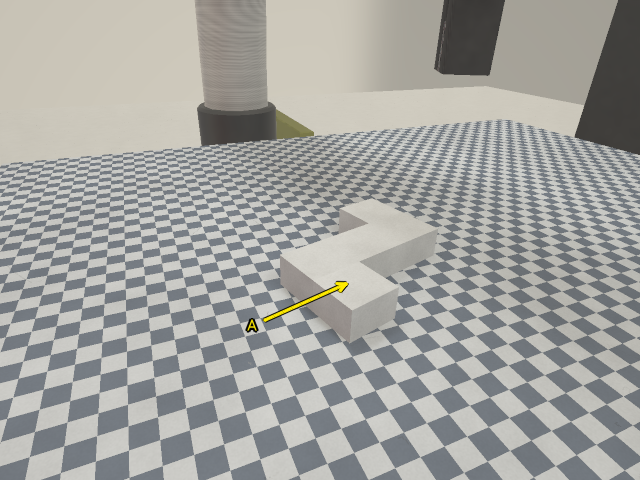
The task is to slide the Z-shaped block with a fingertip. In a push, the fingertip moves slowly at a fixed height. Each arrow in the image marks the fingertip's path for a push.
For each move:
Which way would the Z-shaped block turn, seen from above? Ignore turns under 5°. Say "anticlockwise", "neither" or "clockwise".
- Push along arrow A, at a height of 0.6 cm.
anticlockwise
